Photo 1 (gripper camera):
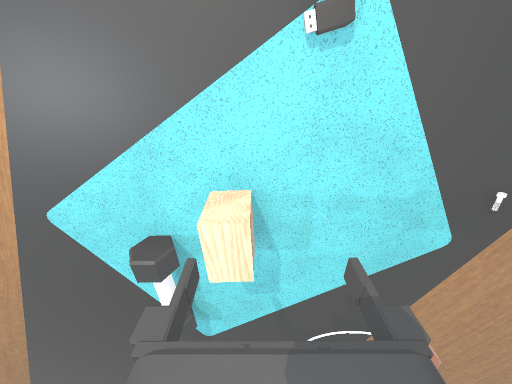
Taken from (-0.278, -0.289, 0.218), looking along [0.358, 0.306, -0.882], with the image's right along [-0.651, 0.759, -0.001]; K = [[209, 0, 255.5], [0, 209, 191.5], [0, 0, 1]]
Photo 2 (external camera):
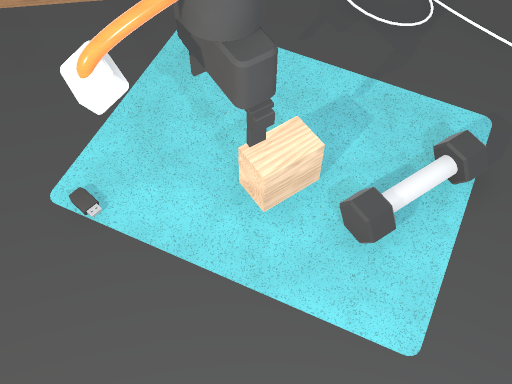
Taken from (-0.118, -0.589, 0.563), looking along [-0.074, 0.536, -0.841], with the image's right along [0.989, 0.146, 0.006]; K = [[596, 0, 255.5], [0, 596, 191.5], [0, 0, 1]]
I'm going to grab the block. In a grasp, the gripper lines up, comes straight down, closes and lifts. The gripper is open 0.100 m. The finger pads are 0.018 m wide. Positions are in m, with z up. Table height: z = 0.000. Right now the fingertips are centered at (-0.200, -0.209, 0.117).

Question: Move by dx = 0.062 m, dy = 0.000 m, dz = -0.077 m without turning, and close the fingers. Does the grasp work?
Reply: Yes.

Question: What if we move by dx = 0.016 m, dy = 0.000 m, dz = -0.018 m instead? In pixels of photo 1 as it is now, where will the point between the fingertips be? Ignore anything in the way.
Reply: (256, 260)

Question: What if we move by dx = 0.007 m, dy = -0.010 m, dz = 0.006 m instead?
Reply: (253, 273)

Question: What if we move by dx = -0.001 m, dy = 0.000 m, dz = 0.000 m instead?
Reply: (272, 267)

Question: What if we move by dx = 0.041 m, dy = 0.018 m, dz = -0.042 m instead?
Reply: (253, 264)

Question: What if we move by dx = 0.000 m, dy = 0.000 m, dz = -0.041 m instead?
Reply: (268, 229)

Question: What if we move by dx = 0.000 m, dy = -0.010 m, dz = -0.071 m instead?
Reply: (259, 204)

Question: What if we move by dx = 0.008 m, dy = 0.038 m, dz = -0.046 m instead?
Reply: (291, 252)
